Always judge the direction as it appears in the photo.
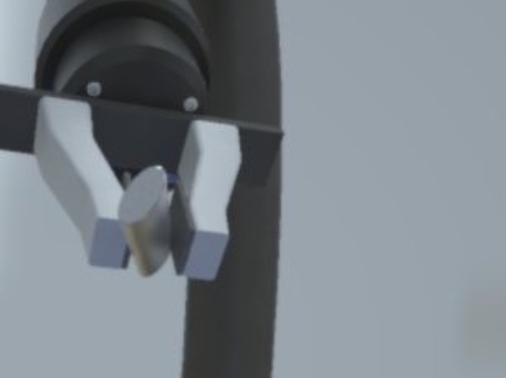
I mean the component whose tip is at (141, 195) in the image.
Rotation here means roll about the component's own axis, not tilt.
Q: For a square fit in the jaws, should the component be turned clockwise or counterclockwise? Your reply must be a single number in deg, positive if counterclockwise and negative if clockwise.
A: +31
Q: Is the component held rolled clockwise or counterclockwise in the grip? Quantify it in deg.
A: Clockwise, 31°
